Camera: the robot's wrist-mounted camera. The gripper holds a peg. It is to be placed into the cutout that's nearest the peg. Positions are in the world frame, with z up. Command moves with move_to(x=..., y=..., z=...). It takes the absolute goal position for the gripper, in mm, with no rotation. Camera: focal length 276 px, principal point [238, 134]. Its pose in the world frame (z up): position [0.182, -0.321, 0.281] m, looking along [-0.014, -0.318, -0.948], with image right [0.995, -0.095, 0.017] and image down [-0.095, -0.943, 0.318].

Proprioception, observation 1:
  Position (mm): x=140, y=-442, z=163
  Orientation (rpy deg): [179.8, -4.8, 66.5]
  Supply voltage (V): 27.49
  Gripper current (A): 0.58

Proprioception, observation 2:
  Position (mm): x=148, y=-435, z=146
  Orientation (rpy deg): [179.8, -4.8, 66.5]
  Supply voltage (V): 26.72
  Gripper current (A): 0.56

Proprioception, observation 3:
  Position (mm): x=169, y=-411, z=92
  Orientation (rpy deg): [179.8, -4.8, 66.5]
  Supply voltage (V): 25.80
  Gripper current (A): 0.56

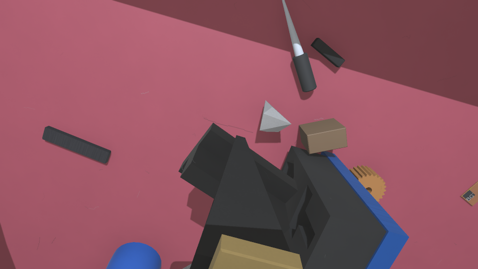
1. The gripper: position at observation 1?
x=140, y=-442, z=163
